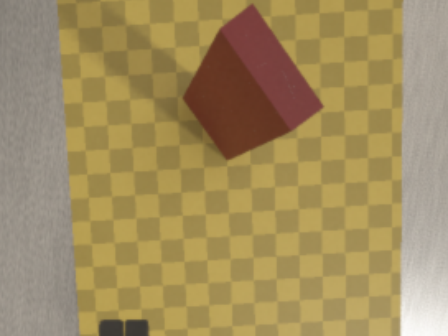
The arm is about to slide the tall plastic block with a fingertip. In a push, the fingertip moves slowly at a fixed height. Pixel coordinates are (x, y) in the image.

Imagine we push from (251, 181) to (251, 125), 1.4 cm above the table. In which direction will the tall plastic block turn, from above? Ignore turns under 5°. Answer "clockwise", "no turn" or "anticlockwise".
anticlockwise
